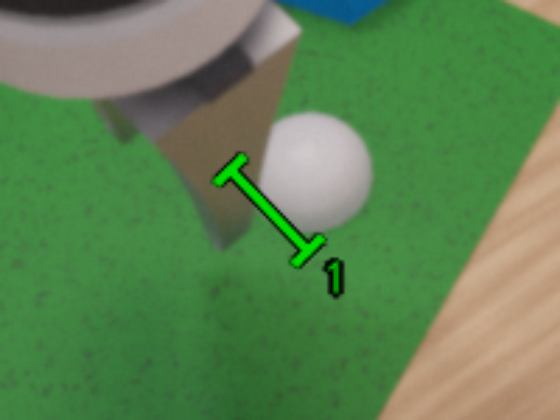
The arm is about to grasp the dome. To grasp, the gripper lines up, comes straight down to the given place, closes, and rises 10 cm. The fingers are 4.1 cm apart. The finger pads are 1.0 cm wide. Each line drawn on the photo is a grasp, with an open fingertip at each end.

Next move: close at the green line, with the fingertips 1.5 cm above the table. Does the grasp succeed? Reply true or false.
false
